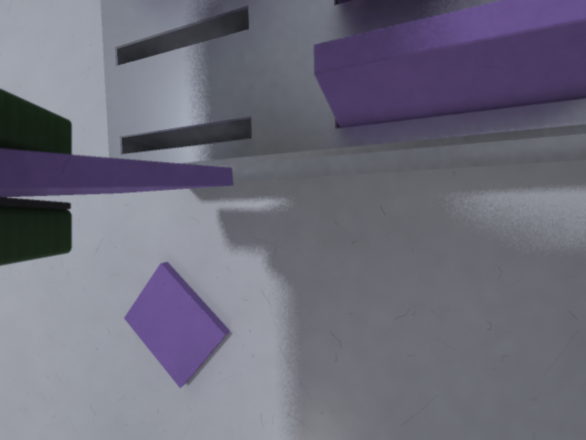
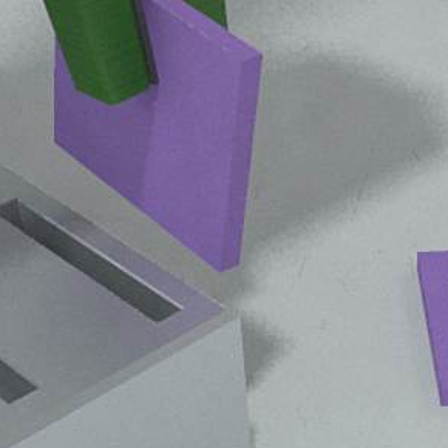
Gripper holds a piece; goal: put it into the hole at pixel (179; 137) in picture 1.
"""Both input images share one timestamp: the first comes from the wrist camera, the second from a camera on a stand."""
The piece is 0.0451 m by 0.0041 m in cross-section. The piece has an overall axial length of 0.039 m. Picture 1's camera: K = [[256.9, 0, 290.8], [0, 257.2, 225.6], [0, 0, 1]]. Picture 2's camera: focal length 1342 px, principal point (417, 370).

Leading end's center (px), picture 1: (167, 182)
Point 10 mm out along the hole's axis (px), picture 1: (149, 126)
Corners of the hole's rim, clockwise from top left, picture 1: (120, 137), (250, 117), (250, 137), (121, 153)
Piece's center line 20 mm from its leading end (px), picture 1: (83, 182)
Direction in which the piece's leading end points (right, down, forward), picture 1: [0.44, -0.15, 0.88]
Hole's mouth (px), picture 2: (82, 256)
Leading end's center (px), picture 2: (143, 202)
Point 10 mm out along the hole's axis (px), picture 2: (74, 206)
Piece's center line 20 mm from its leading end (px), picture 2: (148, 100)
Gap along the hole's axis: 4.7 mm
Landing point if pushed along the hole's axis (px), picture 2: (146, 225)
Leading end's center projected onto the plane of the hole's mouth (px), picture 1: (180, 184)
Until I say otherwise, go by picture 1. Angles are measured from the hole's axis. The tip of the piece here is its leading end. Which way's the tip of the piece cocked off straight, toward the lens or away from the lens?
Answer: Toward
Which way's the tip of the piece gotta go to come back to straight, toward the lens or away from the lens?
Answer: Away
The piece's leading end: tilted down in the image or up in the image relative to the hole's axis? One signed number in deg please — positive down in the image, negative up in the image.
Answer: -7
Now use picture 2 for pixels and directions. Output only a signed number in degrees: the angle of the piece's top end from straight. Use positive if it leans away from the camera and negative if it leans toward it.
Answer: -4
